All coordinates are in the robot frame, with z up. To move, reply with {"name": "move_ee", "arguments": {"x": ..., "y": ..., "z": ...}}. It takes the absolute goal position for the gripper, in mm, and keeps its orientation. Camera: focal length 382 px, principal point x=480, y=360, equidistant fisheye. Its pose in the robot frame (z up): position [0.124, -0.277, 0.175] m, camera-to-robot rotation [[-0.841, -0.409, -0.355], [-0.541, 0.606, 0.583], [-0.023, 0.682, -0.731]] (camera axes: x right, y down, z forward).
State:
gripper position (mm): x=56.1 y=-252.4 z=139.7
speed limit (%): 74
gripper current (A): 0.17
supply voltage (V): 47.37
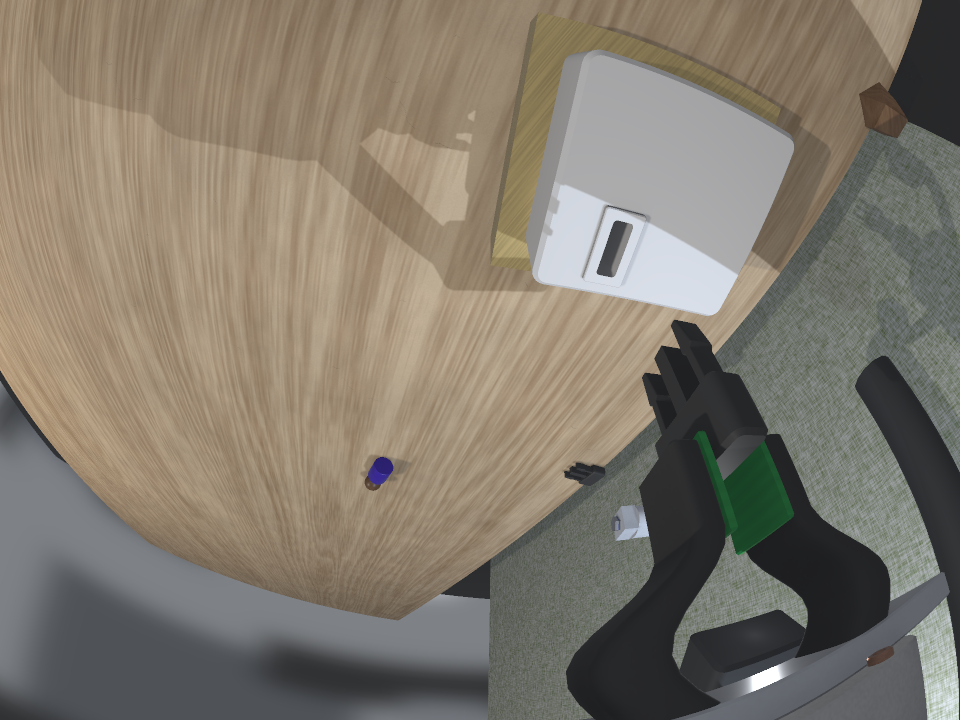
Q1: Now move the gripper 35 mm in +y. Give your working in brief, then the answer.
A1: Now at x=56.1 y=-252.4 z=139.7
Move by x=0.0 y=35.0 z=0.0
x: 56.1 + 0.0 = 56.1
y: -252.4 + 35.0 = -217.4
z: 139.7 + 0.0 = 139.7
=> {"name": "move_ee", "arguments": {"x": 56.1, "y": -217.4, "z": 139.7}}

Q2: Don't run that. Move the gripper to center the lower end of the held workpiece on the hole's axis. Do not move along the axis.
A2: {"name": "move_ee", "arguments": {"x": 56.1, "y": -252.5, "z": 139.7}}

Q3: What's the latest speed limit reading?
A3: 74%
